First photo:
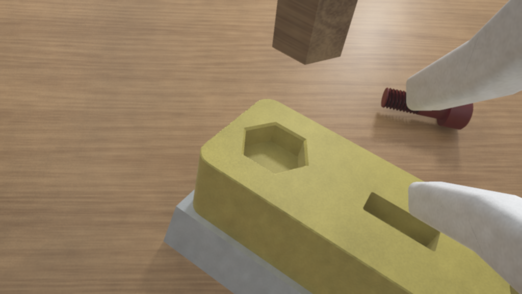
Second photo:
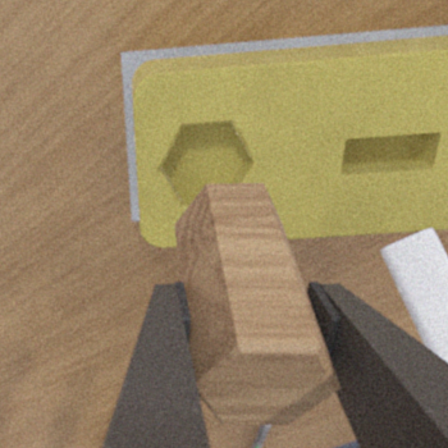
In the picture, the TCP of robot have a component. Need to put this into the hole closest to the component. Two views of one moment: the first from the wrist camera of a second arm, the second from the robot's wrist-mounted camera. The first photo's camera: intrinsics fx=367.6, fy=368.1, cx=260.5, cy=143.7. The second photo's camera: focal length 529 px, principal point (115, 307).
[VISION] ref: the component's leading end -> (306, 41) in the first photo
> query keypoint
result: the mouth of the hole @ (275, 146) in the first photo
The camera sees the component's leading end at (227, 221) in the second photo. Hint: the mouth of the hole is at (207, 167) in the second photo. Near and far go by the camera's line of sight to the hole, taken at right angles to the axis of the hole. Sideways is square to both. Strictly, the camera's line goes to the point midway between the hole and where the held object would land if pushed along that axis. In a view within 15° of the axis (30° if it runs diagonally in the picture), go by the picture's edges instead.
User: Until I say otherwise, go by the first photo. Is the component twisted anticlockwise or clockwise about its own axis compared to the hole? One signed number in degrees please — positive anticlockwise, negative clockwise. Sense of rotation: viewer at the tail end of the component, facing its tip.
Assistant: -4

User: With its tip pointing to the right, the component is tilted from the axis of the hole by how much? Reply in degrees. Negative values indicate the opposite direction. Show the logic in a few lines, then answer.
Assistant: Tip at (306, 41)
10 mm back along its center line: (312, 15)
If it were straight, that would be at (316, 12)
The difference has a component of 2.9 px to the left
At about 3.24 px/mm, that's 2.9 / 3.24 = 0.9 mm
Its tail end leans asin(0.9 / 10) = 5° that way, so its tip points to the right
=> 5

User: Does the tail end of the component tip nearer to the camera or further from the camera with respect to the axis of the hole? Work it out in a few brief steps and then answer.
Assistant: If it were straight, the component would be seen about 65° from end-on
It's seen about 53° from end-on
Its tail end leans 65 - 53 = 12° nearer to the camera, so its tip points further from the camera
=> Nearer

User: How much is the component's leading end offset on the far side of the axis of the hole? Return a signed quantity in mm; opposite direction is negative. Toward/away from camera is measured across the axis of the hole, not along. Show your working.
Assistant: The first photo: tip at (306, 41), hole at (275, 146)
The second photo: tip at (227, 221), hole at (207, 167)
Let g be the gap along the axis, d the offset away from the first photo's camera, and s the offset to the right in the first photo
s ≈ -1.0 mm
In the first photo it looks 35.7 mm out along the axis: 0.75 g + 0.66 d = 35.7
In the second photo it looks 13.5 mm out along the axis: 0.32 g - 0.94 d + 0.09 s = 13.5
Solving: g = 46.4 mm, d = 1.3 mm
=> 1.3

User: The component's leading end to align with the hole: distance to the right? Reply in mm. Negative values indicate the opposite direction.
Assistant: 1.0
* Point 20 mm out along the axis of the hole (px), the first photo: (288, 108)
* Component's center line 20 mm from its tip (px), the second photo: (240, 277)
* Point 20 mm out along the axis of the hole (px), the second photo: (216, 188)
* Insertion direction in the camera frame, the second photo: [0.01, -0.52, 0.85]
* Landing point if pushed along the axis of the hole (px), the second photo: (202, 164)
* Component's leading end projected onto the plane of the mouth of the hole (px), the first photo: (273, 143)

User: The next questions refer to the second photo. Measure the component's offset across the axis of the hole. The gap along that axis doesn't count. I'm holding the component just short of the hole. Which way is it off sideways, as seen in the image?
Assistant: Left.

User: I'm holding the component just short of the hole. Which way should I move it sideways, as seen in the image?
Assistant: Right.

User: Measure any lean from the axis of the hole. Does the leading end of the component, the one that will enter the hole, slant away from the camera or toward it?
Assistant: toward
